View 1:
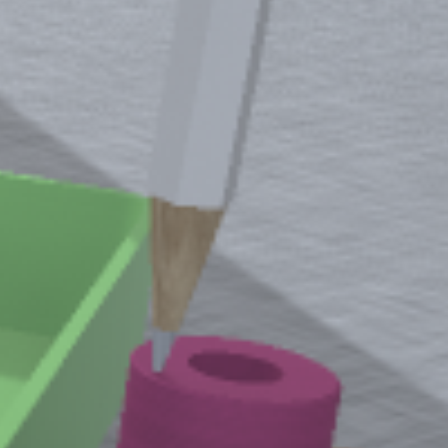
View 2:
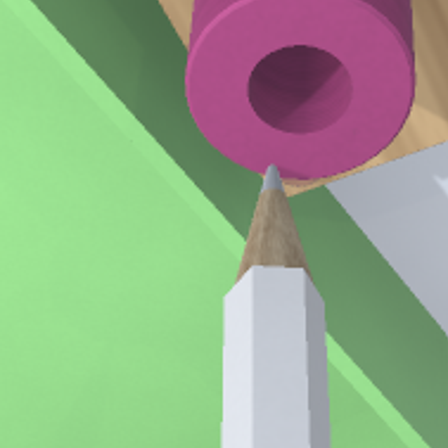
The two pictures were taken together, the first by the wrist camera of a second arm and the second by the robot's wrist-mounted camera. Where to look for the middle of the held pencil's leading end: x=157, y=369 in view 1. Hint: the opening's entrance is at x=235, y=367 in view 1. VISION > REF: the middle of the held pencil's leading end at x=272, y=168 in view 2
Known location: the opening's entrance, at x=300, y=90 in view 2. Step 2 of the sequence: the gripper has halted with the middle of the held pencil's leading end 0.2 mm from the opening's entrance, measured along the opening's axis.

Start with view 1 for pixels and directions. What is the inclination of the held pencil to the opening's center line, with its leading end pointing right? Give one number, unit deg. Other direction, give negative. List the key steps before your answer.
Leading end at x=157, y=369
30 mm back along its center line: x=208, y=90
If it were straight, that would be at x=200, y=87
The difference has a component of 9.0 px right
At about 10.28 px/mm, that's 9.0 / 10.28 = 0.9 mm
Its back end leans asin(0.9 / 30) = 2° that way, so its leading end points left
=> -2

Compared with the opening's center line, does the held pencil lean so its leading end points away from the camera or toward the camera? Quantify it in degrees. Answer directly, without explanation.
Away, 1 degree

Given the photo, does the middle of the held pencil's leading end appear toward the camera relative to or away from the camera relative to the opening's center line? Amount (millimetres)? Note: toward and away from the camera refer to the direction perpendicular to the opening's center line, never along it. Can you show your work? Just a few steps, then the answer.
View 1: leading end at x=157, y=369, opening at x=235, y=367
View 2: leading end at x=272, y=168, opening at x=300, y=90
Let g be the gap along the axis, d the offset away from view 1's camera, and s the offset to the right in view 1
s ≈ -7.8 mm
In view 1 it looks -1.5 mm out along the axis: 0.95 g + 0.3 d = -1.5
In view 2 it looks 7.6 mm out along the axis: 0.58 g - 0.63 d - 0.52 s = 7.6
Solving: g = 0.2 mm, d = -5.5 mm
=> Toward, 5.5 mm

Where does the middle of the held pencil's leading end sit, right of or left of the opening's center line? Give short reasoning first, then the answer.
Leading end at x=157, y=369, opening at x=235, y=367
Gap along the axis ≈ 0.2 mm
Pushed straight in, it lands at x=157, y=371
Its miss has a component of 76.7 px left
Scale that way ≈ 9.85 px/mm
Offset = 76.7 / 9.85 = 7.8 mm
=> Left
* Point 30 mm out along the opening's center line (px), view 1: x=280, y=88
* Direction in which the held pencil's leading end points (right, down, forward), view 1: [-0.09, 0.94, 0.33]
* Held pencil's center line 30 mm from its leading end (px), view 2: x=275, y=387
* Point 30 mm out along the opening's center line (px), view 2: x=294, y=308
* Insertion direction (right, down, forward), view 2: [0.04, -0.76, 0.65]
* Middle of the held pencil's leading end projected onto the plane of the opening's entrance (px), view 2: x=272, y=167
